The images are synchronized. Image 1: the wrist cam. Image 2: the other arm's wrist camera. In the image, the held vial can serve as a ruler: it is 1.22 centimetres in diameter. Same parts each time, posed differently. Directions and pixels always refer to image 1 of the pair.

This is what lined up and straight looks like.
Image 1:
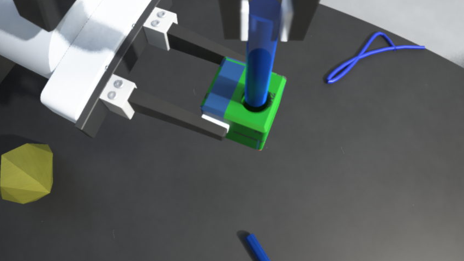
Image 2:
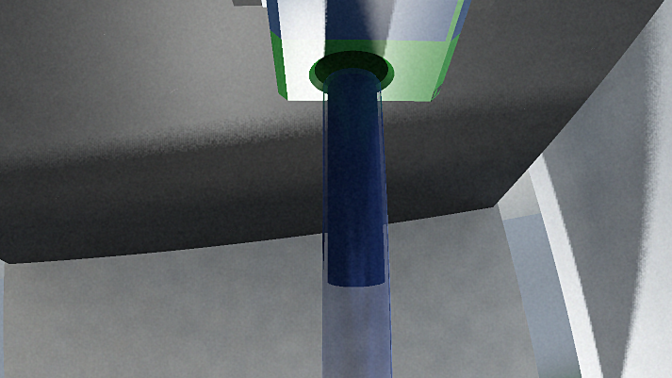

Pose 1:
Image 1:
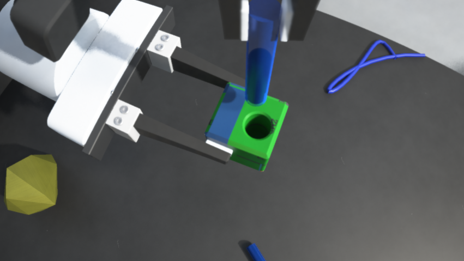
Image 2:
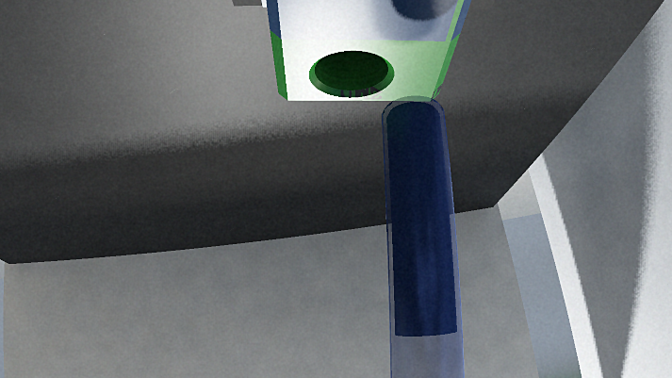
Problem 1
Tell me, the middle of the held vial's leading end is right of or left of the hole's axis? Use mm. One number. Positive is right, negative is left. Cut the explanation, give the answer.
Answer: -4
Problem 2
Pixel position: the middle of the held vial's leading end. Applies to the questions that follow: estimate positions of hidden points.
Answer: (255, 97)
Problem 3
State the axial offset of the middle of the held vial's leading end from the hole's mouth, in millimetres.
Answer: 12 mm

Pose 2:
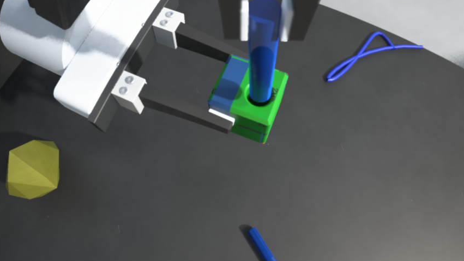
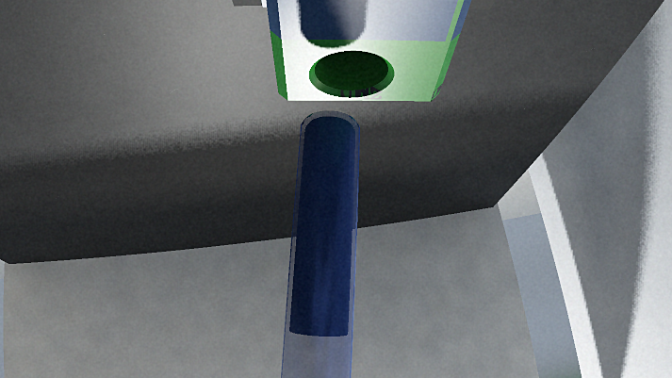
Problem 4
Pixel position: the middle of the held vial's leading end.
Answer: (260, 93)
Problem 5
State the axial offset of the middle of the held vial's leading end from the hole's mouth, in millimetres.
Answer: 11 mm

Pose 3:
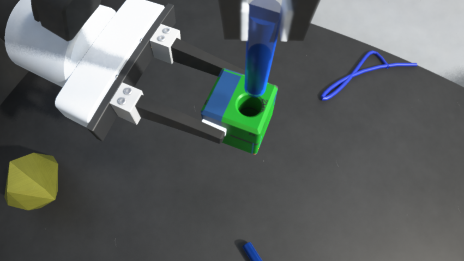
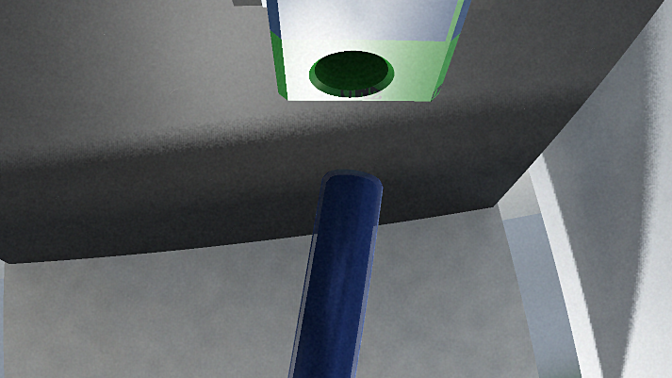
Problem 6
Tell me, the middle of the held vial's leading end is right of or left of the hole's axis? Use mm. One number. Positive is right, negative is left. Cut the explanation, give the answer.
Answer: +2
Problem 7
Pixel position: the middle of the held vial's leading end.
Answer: (254, 87)
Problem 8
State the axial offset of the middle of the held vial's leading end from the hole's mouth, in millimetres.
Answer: 23 mm

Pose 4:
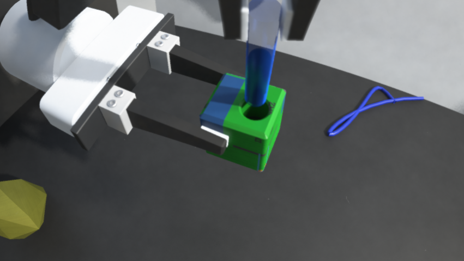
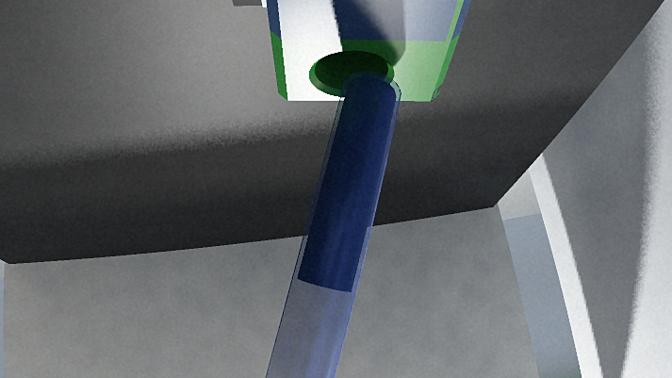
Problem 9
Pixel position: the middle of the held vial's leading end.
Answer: (255, 97)
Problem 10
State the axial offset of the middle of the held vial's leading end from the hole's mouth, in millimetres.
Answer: 3 mm
